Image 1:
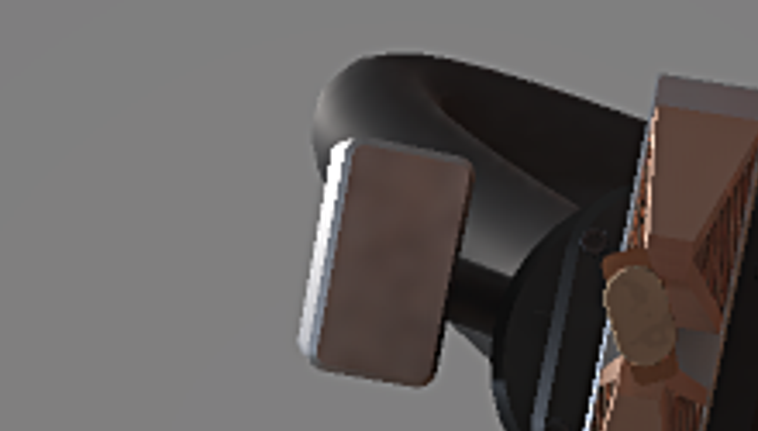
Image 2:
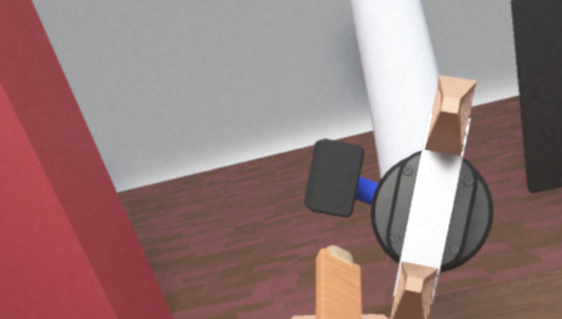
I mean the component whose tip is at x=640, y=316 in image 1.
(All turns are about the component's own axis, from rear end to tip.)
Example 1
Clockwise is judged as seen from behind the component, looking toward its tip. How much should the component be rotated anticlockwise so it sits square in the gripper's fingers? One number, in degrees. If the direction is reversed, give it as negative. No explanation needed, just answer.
+27
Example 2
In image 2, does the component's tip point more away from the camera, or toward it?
Away
